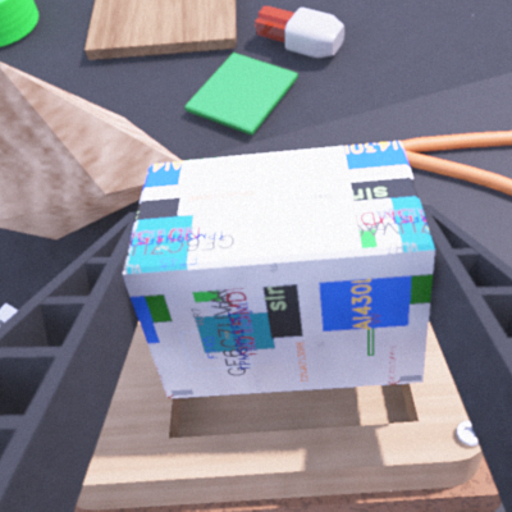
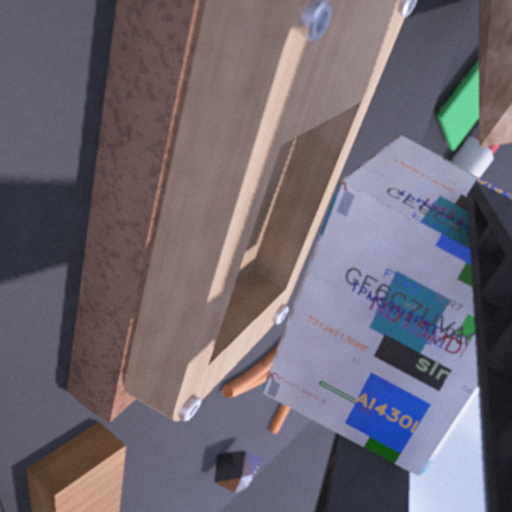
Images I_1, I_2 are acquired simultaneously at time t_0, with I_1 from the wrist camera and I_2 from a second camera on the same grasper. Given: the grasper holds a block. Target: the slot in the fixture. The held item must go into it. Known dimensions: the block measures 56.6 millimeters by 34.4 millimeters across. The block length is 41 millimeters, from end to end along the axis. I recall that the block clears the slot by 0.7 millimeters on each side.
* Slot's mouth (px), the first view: (288,365)
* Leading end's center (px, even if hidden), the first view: (291,331)
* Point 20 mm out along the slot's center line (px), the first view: (284,313)
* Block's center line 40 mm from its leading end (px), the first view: (274,204)
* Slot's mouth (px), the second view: (284,235)
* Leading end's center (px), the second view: (329,262)
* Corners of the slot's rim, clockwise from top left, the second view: (280,145), (361,101), (286,289), (207,366)
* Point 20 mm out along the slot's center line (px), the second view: (361,280)
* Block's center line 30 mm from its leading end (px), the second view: (446,325)
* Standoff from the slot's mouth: 12 mm
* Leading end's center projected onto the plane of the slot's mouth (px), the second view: (285,236)
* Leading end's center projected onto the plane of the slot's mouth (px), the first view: (293,360)
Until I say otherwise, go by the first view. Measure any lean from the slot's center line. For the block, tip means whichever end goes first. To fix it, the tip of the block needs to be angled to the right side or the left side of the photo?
It needs to be angled to the left side.
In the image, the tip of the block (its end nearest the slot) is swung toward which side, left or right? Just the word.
right
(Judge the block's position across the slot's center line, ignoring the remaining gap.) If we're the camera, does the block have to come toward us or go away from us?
toward us
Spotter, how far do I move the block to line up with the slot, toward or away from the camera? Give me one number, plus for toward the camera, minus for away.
+1 mm
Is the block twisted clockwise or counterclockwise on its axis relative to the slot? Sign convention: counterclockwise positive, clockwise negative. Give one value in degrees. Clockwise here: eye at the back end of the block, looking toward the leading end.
-2.0
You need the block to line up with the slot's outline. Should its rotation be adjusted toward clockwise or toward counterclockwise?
It should be adjusted toward counterclockwise.
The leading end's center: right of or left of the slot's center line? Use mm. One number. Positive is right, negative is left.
1
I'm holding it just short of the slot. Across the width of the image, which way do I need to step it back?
To the left.
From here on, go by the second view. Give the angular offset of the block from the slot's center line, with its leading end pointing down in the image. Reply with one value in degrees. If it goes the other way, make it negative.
2.2
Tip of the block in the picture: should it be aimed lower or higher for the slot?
higher
